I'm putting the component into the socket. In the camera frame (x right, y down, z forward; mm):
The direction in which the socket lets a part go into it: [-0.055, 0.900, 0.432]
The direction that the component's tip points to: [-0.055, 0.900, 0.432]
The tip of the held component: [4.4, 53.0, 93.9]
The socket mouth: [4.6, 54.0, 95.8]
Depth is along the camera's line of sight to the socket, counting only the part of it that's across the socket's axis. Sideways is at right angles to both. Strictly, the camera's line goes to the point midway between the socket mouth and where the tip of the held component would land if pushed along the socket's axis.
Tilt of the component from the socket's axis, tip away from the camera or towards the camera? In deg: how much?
0°
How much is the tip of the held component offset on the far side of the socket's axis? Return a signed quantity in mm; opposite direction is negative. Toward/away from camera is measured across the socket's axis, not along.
-1.2
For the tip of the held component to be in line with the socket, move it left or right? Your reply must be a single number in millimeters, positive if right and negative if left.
0.1
